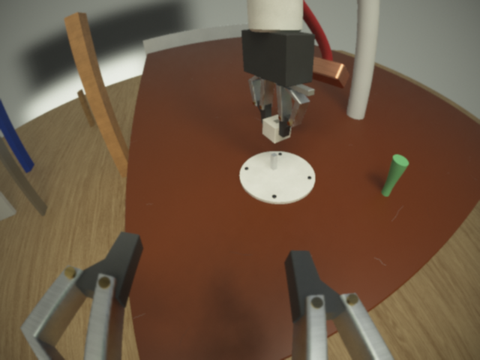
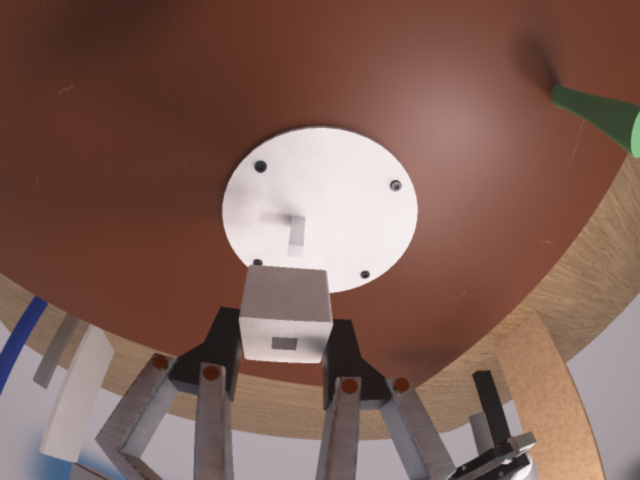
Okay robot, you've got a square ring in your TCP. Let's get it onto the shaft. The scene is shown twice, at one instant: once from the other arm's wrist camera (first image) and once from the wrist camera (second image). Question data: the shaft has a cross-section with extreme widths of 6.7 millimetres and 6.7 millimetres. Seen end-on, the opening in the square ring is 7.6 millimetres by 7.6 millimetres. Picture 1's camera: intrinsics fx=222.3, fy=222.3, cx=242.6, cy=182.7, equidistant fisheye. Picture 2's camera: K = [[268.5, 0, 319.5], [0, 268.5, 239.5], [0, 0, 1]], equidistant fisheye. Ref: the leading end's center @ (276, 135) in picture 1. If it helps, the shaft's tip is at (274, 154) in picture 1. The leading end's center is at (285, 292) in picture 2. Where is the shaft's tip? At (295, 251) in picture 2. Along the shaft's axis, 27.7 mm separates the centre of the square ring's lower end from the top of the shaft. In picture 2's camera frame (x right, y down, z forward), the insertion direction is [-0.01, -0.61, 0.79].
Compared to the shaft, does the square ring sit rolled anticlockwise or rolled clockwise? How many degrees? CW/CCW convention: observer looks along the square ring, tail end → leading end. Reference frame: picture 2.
0°

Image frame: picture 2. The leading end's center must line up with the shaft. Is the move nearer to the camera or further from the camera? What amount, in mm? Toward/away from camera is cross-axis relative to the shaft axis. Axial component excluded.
further, 4.0 mm

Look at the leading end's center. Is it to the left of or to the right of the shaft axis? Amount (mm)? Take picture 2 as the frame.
left, 2.1 mm

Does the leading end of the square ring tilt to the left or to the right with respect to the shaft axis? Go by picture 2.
left
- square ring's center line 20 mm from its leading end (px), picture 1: (277, 121)
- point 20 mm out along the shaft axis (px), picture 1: (274, 142)
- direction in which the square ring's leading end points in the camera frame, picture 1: [0.03, 0.69, 0.72]
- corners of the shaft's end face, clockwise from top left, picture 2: (288, 244), (303, 246), (302, 257), (287, 256)
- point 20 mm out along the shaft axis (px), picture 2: (292, 285)
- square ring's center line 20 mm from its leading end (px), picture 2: (284, 342)
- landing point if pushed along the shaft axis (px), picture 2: (291, 243)
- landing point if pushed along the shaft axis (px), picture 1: (275, 153)
